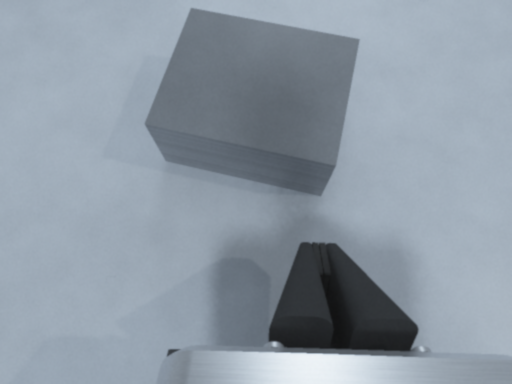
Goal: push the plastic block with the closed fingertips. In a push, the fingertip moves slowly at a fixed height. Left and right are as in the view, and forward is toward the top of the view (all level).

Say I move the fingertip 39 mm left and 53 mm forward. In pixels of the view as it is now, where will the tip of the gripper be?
[216, 128]

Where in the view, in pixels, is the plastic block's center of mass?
[257, 103]

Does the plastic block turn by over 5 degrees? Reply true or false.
true

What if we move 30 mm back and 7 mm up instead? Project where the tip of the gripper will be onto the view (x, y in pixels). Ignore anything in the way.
[325, 343]
